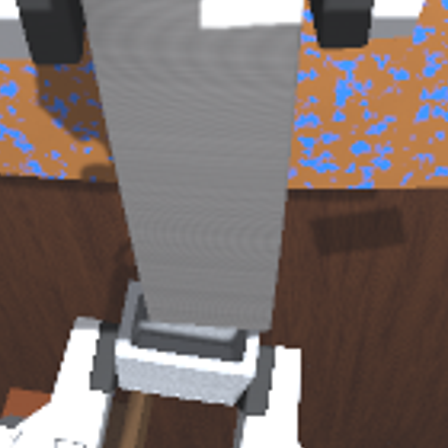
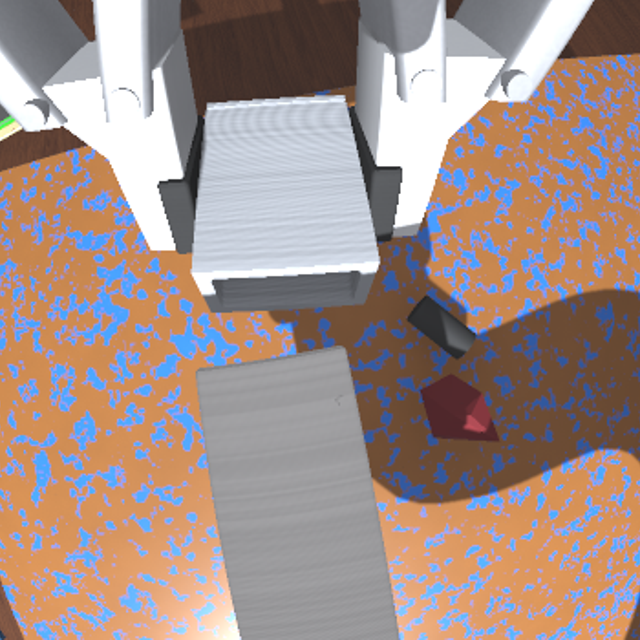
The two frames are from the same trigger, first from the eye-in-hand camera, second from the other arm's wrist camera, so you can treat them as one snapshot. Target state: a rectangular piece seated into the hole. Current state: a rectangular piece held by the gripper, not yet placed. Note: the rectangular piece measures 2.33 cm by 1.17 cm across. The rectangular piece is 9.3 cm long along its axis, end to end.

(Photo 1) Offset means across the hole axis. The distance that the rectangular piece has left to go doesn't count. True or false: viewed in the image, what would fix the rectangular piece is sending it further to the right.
False

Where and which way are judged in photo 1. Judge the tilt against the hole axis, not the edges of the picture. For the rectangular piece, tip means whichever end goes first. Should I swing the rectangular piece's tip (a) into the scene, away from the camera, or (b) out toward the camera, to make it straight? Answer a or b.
a

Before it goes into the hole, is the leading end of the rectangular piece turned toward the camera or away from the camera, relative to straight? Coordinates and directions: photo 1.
toward

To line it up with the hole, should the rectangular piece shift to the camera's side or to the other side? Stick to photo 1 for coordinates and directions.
the camera's side

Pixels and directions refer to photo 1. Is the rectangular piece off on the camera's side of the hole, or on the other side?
the other side

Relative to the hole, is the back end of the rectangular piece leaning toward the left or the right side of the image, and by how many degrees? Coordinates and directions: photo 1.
Toward the left side, 7 degrees

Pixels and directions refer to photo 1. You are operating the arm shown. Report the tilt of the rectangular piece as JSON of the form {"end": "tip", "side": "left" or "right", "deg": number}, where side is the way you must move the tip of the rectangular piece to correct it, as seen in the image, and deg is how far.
{"end": "tip", "side": "left", "deg": 7}
